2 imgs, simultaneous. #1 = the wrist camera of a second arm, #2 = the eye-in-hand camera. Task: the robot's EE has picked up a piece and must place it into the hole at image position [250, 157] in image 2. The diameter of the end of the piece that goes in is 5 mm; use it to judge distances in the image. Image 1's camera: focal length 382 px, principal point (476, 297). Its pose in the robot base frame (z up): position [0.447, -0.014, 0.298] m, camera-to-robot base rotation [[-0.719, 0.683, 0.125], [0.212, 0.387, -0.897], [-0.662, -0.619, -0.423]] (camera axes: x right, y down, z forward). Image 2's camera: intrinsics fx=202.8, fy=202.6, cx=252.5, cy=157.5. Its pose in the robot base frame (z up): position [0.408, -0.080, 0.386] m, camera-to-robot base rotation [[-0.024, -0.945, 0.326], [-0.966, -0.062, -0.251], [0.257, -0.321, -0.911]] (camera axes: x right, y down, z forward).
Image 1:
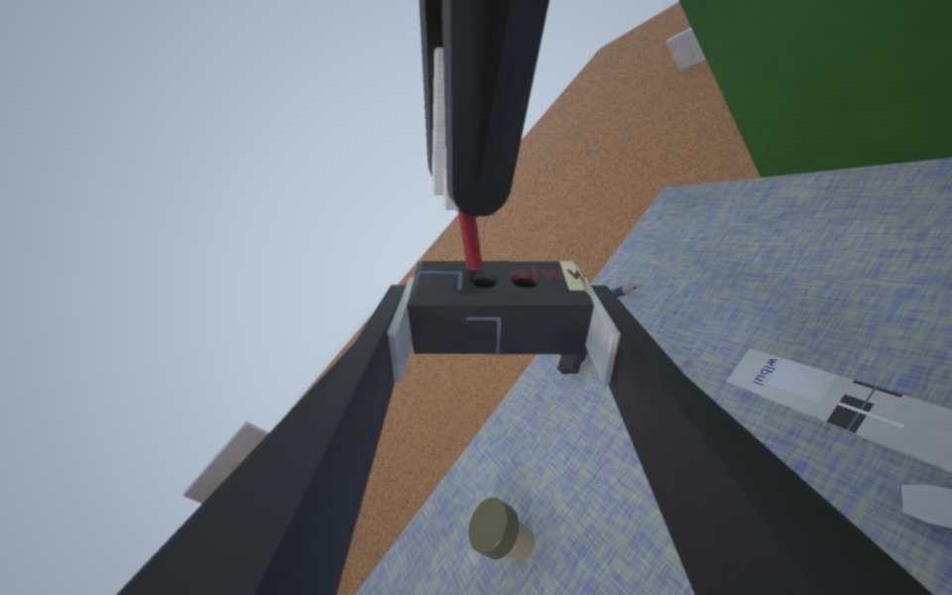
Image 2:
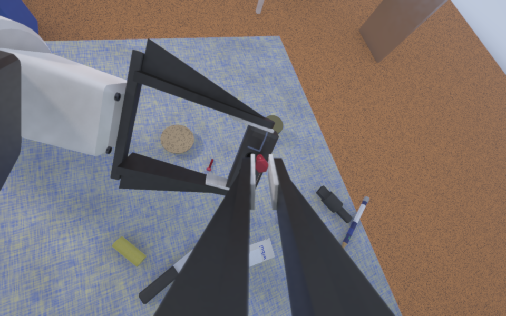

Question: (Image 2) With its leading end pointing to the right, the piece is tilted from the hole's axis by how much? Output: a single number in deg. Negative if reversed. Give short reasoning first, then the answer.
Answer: Leading end at (259, 157)
20 mm back along its center line: (261, 164)
If it were straight, that would be at (260, 168)
The difference has a component of 0.5 px to the right
At about 1.61 px/mm, that's 0.5 / 1.61 = 0.3 mm
Its rear end leans asin(0.3 / 20) = 1° that way, so its leading end points to the left
So: -1
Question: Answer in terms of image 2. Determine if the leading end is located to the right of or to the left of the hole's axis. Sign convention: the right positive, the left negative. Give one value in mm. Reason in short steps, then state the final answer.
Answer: Leading end at (259, 157), hole at (250, 157)
Gap along the axis ≈ 1.2 mm
Pushed straight in, it lands at (259, 157)
Its miss has a component of 9.1 px to the right
Scale that way ≈ 1.38 px/mm
Offset = 9.1 / 1.38 = 6.6 mm
So: 6.6
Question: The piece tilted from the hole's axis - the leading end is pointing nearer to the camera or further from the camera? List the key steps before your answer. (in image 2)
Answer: If it were straight, the piece would be seen about 20° from end-on
It's seen about 13° from end-on
Its rear end leans 20 - 13 = 7° nearer to the camera, so its leading end points further from the camera
So: further
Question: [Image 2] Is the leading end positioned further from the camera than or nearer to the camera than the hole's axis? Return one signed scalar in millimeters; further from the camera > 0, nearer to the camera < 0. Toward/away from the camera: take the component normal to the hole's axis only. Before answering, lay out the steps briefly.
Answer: Image 2: leading end at (259, 157), hole at (250, 157)
Image 1: leading end at (474, 265), hole at (484, 280)
Let g be the gap along the axis, d the offset away from image 2's camera, and s the offset to the right in image 2
s ≈ 6.6 mm
In image 2 it looks -0.1 mm out along the axis: 0.34 g + 0.94 d - 0.06 s = -0.1
In image 1 it looks 4.2 mm out along the axis: 0.84 g + 0.23 d + 0.49 s = 4.2
Solving: g = 1.2 mm, d = -0.1 mm
So: -0.1
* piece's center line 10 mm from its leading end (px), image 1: (470, 236)
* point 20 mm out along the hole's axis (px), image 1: (485, 215)
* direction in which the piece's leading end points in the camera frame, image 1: [0.12, 0.79, 0.61]
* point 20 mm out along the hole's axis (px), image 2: (250, 168)
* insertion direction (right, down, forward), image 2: [-0.01, -0.34, 0.94]
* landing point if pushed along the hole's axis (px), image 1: (474, 269)
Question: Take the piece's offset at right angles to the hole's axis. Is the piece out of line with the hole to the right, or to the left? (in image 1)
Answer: left
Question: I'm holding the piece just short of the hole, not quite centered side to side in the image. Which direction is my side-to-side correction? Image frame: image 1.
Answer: Rightward.
